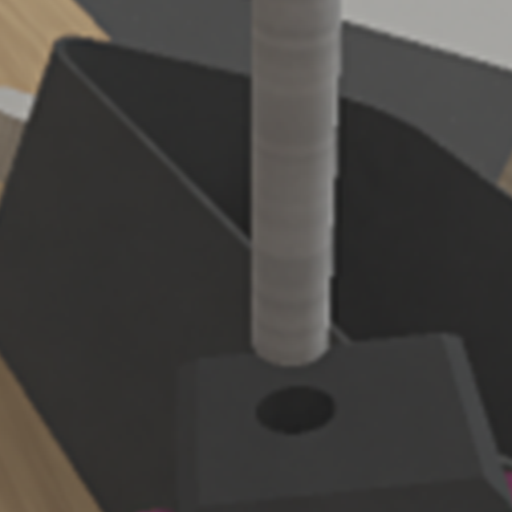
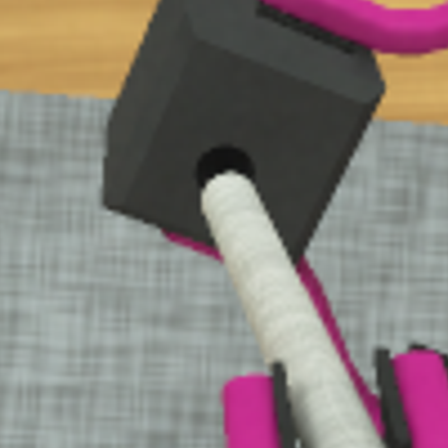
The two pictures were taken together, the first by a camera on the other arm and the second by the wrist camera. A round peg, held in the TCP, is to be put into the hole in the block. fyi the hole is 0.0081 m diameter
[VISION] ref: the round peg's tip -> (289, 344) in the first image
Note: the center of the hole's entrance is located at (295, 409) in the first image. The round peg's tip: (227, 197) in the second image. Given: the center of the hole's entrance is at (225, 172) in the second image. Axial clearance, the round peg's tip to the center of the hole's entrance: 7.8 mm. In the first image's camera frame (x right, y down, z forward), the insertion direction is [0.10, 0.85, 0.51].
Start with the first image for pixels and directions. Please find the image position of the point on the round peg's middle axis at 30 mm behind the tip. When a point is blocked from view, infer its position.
(295, 63)
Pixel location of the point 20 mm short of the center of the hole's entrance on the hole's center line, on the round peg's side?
(278, 233)
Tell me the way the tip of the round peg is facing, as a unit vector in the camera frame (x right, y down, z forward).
[0.01, 0.80, 0.60]
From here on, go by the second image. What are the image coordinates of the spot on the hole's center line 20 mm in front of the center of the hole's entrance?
(231, 240)
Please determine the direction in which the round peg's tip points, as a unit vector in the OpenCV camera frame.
[-0.17, -0.39, 0.91]
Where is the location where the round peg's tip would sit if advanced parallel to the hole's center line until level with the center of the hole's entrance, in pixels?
(225, 172)
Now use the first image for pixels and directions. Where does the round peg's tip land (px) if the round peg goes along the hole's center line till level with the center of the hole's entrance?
(296, 409)
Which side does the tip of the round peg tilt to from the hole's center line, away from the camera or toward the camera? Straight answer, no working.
away
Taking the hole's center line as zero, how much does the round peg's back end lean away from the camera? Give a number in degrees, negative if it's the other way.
-6
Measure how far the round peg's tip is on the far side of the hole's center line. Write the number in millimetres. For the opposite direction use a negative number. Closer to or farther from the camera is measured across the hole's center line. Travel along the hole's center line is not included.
0.0
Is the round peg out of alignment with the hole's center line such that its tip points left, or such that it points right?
left
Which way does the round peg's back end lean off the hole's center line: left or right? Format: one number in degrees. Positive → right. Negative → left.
5
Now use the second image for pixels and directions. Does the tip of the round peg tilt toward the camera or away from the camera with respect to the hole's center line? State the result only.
away
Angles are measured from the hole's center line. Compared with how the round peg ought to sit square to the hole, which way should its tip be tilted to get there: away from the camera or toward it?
Toward it
